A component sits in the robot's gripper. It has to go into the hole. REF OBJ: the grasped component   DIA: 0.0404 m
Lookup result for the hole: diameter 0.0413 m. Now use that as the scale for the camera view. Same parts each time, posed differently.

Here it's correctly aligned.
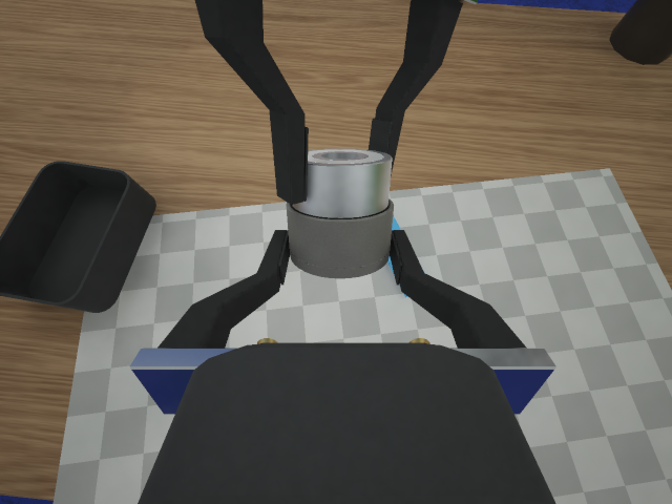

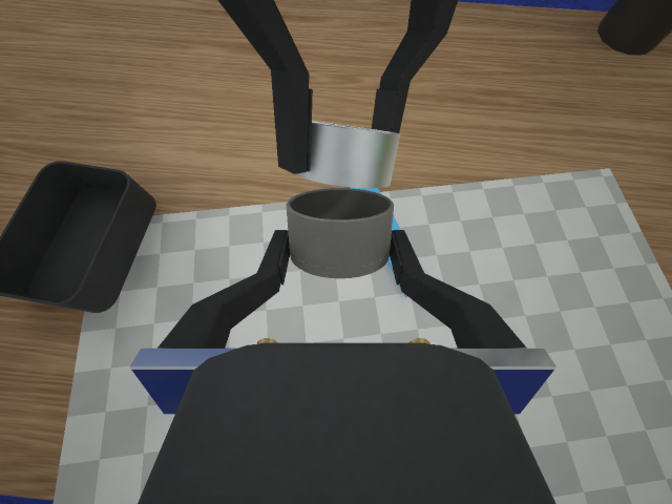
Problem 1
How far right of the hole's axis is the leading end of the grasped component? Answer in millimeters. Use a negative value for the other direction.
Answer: 0.3
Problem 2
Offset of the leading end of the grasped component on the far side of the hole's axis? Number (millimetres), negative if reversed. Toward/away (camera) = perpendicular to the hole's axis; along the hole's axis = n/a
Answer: -0.3
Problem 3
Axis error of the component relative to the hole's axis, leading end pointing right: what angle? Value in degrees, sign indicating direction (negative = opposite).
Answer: -7
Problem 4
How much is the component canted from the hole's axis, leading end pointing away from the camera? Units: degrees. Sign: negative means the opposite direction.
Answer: -3
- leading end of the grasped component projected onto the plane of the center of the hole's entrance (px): x=340, y=201
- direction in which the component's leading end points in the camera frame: [-0.13, 0.90, 0.41]
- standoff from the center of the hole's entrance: 10.9 mm

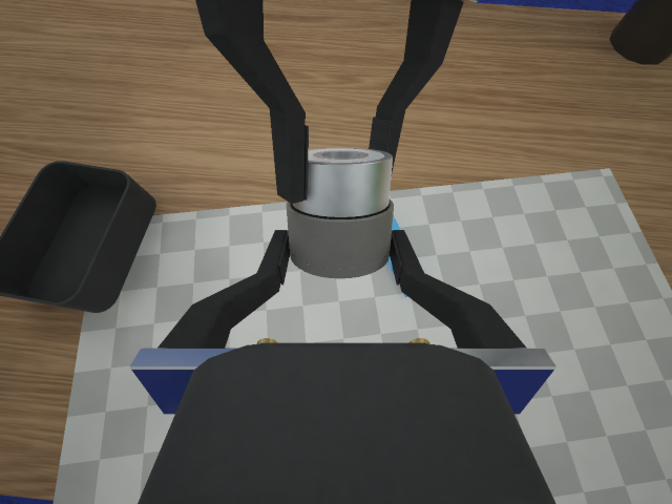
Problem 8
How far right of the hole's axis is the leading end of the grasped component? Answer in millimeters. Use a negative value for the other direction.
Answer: 0.2
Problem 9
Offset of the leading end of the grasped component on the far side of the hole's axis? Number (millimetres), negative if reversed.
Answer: -0.2
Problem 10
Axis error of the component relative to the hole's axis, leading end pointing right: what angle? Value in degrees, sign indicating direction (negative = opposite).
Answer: 0
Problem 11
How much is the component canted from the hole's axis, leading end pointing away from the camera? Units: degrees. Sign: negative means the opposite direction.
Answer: 0
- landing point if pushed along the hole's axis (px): x=340, y=201
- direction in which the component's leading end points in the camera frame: [0.00, 0.89, 0.45]
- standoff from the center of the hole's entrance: 0.6 mm

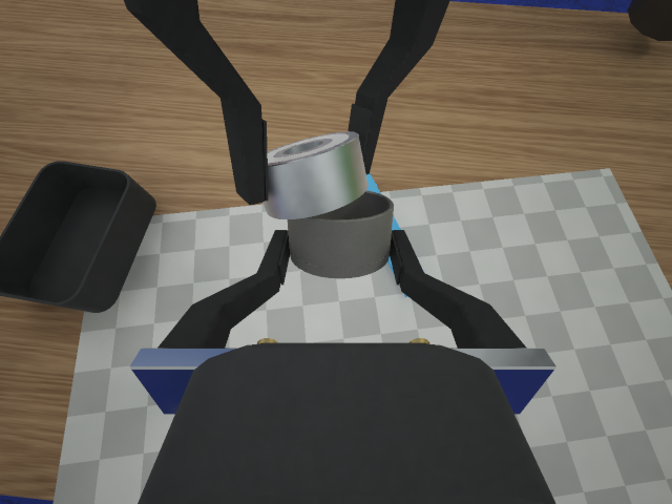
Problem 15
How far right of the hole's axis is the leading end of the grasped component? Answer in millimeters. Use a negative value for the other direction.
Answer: -9.4
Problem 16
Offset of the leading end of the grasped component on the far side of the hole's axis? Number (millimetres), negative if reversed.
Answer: -8.4
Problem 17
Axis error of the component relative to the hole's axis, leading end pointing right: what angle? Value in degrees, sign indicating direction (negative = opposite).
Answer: 14
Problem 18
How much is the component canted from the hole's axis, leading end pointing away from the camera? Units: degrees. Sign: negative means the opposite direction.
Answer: 2
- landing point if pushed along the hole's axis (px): x=317, y=208
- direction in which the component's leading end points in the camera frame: [0.24, 0.84, 0.48]
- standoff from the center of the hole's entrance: 5.0 mm

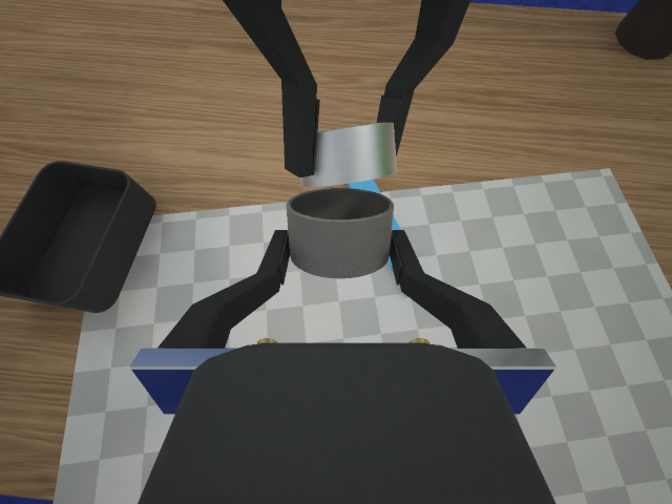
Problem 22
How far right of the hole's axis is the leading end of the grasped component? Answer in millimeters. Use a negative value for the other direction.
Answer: 3.5
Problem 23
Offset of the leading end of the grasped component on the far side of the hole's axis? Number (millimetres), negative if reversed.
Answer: 4.7
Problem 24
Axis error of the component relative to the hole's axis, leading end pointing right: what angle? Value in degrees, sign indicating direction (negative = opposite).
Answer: 9
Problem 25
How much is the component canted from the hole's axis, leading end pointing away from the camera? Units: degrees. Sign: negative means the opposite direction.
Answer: -8
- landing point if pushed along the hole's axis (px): x=348, y=198
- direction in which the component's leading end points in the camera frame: [0.15, 0.94, 0.32]
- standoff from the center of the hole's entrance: 8.8 mm

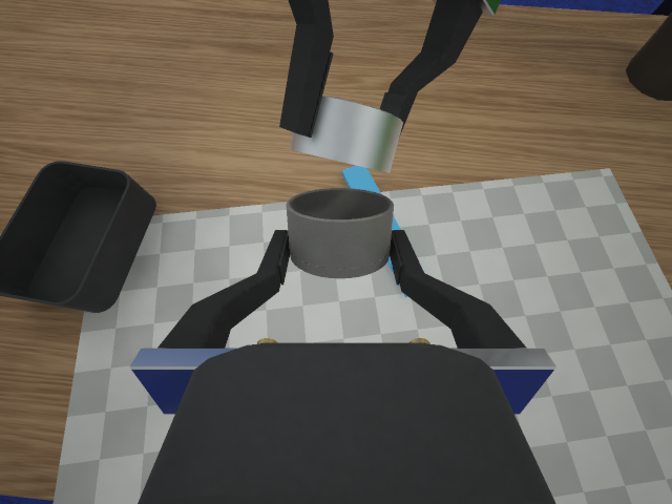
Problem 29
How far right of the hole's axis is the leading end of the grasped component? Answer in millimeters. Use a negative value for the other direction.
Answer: -0.1
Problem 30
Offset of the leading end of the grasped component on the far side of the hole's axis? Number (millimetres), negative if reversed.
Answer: 0.1
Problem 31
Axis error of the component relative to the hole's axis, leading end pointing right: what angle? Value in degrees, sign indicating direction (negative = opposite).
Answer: -13
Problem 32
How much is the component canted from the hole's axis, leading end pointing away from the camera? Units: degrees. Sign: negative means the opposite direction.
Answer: -10
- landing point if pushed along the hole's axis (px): x=339, y=201
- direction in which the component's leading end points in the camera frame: [-0.22, 0.93, 0.29]
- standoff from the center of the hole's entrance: 16.5 mm

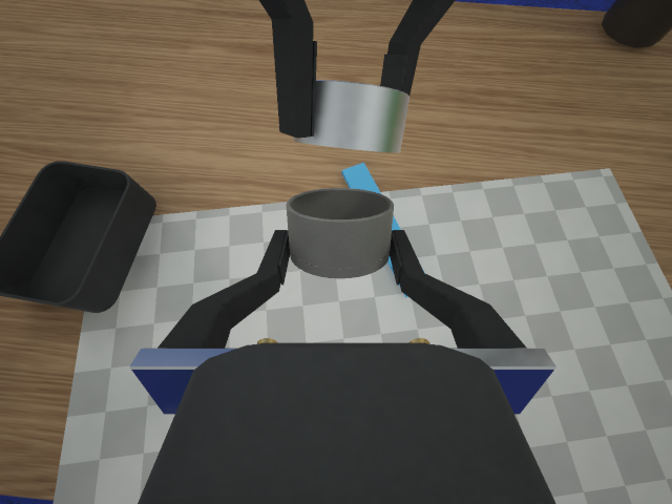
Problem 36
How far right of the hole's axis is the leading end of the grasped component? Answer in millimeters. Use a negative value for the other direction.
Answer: 2.4
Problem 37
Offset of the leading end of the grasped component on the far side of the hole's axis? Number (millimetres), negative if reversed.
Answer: -2.9
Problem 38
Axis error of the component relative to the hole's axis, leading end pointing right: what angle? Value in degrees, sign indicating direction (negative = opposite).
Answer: -6
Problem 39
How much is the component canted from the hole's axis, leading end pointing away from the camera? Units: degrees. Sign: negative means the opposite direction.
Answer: -6
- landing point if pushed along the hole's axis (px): x=345, y=203
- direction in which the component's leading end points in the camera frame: [-0.10, 0.92, 0.37]
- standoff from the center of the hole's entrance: 22.5 mm

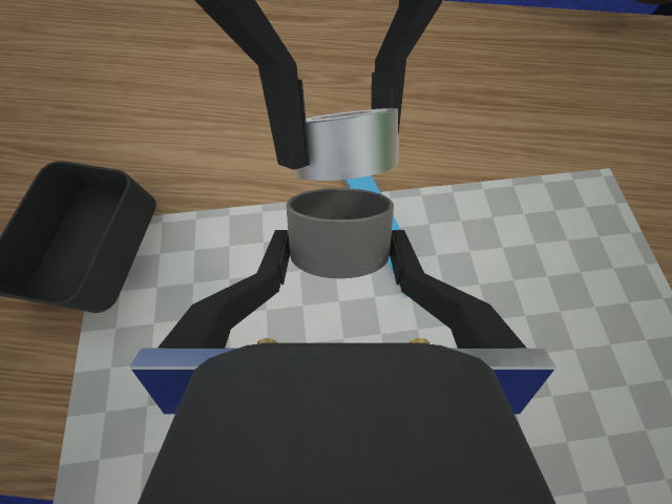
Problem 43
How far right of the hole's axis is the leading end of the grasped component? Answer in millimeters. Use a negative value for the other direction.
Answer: 2.4
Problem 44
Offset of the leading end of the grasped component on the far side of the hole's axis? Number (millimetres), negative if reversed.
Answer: -2.0
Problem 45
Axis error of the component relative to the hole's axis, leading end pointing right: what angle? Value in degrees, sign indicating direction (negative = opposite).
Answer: 7
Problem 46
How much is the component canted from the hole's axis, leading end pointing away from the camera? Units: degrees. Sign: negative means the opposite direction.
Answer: 1
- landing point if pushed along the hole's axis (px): x=345, y=203
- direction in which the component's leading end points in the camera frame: [0.12, 0.88, 0.46]
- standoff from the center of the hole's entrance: 14.8 mm
